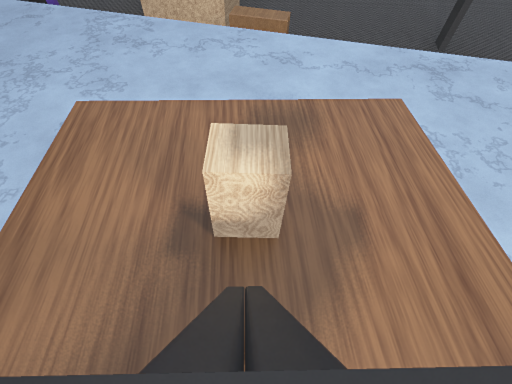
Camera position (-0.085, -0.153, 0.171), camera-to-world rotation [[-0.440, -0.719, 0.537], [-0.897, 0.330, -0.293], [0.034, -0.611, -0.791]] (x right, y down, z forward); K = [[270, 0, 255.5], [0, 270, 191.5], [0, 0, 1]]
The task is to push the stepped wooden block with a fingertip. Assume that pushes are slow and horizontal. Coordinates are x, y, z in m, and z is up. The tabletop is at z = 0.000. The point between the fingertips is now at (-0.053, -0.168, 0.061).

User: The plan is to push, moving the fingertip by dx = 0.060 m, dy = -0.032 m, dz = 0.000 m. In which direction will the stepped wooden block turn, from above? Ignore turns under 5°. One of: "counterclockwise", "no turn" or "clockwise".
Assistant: no turn

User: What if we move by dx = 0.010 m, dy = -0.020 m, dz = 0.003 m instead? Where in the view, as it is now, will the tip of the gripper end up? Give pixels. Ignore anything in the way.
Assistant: (276, 247)

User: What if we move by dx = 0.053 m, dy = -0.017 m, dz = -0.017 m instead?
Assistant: (233, 202)
